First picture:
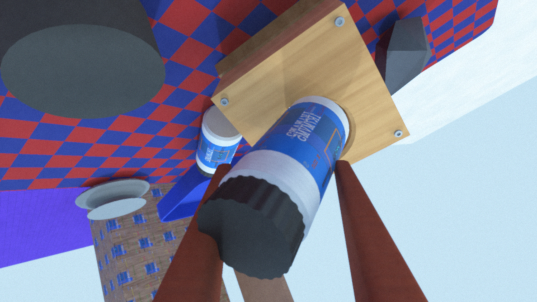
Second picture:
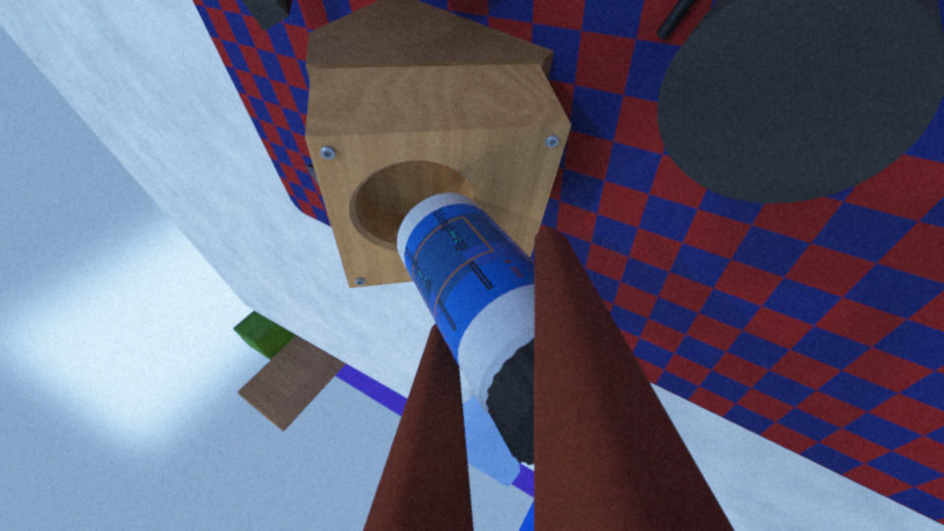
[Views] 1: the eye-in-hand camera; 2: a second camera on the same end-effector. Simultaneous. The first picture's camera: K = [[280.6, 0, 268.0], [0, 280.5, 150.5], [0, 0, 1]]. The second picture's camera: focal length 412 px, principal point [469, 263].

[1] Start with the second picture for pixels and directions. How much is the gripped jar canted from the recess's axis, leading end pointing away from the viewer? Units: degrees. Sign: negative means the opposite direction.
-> 17
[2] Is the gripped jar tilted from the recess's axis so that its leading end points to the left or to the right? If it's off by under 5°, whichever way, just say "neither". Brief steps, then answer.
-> Leading end at [440, 233]
50 mm back along its center line: [502, 316]
If it were straight, that would be at [462, 356]
The difference has a component of 42.7 px to the right
At about 3.34 px/mm, that's 42.7 / 3.34 = 12.8 mm
Its rear end leans asin(12.8 / 50) = 15° that way, so its leading end points to the left
So: Left
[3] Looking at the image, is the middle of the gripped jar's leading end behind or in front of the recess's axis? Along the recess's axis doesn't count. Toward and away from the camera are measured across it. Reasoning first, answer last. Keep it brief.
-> The second picture: leading end at [440, 233], recess at [416, 211]
The first picture: leading end at [316, 125], recess at [313, 135]
Let g be the gap along the axis, d the offset away from the second picture's camera, and s the offset to the right in the second picture
s ≈ 7.7 mm
In the second picture it looks 9.4 mm out along the axis: 0.72 g + 0.69 d - 0.02 s = 9.4
In the first picture it looks 2.6 mm across the axis (right is positive): 0.91 d - 0.42 s = 2.6
Solving: g = 7.1 mm, d = 6.4 mm
So: Behind
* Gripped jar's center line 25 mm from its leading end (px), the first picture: [302, 147]
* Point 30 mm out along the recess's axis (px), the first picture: [320, 165]
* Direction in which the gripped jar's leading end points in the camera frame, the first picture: [0.40, -0.49, 0.77]
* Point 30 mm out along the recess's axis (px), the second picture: [425, 276]
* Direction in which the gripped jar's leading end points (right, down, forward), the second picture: [-0.41, -0.53, 0.74]
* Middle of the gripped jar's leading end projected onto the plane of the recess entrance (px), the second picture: [438, 220]
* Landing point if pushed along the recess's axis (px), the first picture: [315, 119]
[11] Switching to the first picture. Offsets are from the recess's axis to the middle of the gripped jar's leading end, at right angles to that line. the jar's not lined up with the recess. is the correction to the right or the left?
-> to the left
